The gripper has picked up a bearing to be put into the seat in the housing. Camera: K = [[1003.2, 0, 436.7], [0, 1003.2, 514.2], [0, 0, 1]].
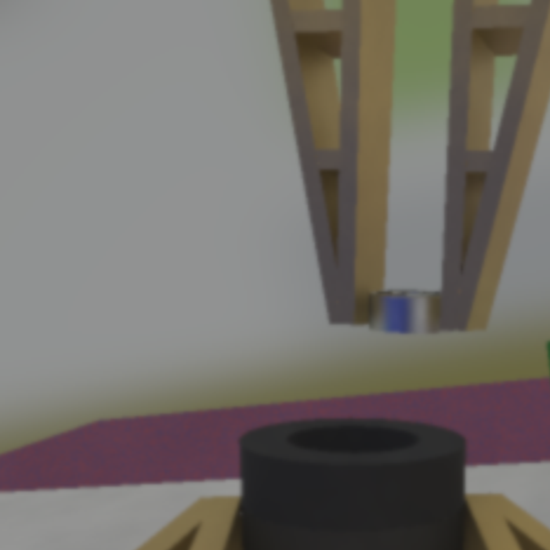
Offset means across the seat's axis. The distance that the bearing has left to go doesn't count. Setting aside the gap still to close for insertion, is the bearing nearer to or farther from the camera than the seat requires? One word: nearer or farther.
farther

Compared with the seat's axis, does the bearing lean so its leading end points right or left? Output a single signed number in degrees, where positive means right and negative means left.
0

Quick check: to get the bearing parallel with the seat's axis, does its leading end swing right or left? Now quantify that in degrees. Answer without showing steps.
0°
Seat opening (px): (353, 438)
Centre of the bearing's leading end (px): (412, 329)
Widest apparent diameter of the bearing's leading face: 85 px
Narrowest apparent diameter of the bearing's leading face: 8 px
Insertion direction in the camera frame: [-0.02, 0.96, 0.28]
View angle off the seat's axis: 78°
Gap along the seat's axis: 6.7 mm
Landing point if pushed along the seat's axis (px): (411, 364)
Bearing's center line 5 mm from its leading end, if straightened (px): (412, 302)
